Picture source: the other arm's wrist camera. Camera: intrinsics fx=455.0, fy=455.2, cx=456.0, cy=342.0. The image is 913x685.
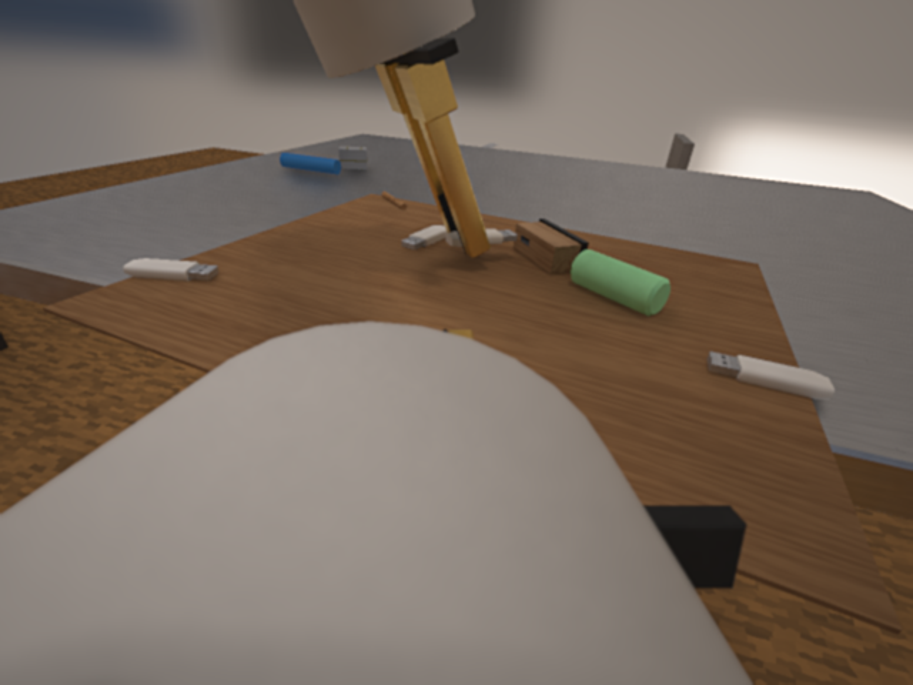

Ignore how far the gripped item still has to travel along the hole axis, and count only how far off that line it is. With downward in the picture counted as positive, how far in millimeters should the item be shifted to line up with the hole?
+4 mm
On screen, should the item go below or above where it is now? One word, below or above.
below
